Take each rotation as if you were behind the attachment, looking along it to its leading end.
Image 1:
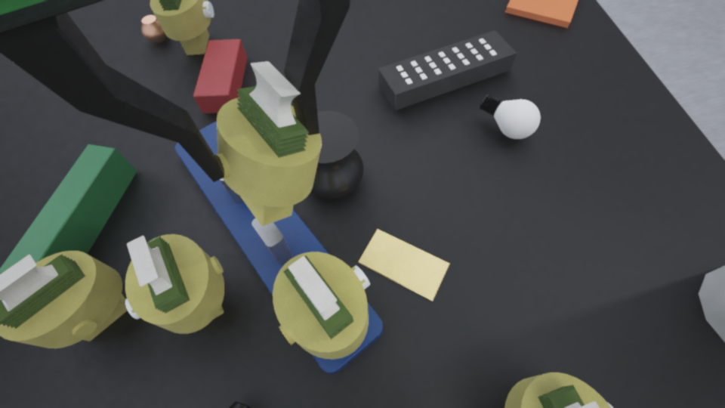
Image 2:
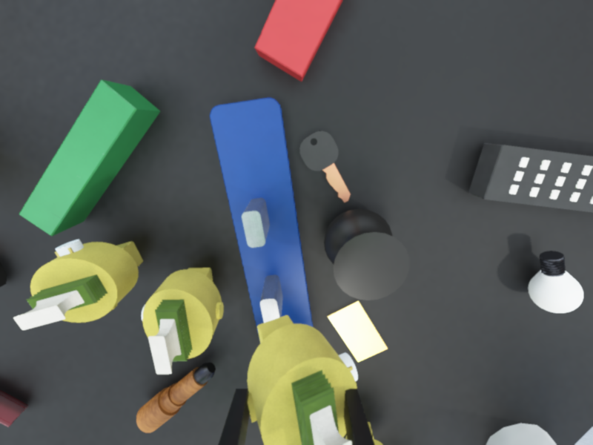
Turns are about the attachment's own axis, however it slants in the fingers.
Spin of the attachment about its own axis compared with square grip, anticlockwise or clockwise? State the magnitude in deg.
anticlockwise, 8°
